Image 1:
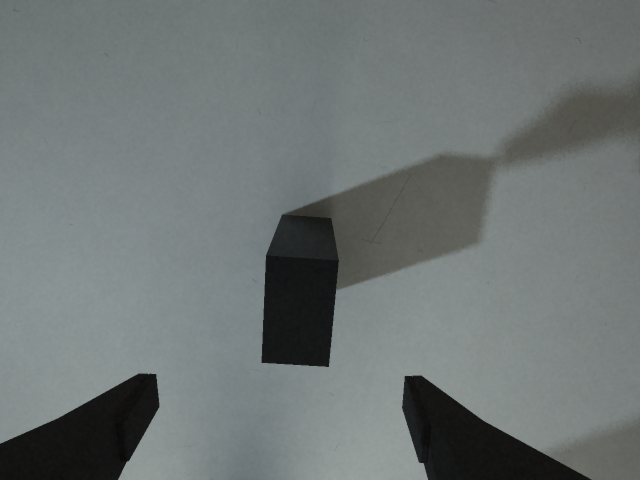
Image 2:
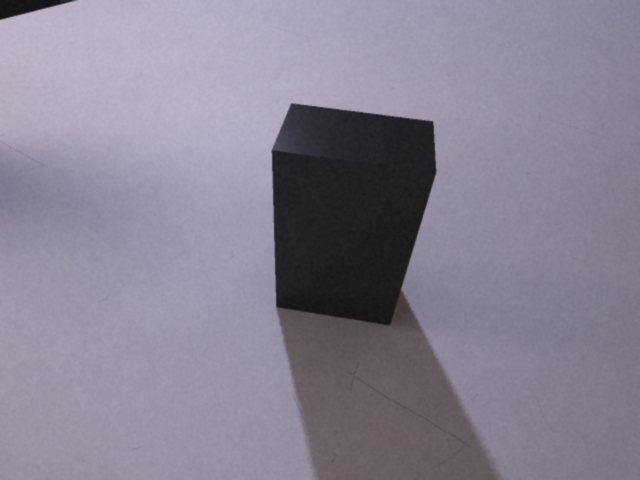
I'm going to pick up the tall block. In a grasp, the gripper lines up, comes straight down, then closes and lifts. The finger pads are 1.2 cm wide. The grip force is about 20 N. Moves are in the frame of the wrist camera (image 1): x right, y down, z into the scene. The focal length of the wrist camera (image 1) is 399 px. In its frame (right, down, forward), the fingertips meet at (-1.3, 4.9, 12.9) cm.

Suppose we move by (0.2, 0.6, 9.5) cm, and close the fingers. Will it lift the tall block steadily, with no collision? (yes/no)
yes
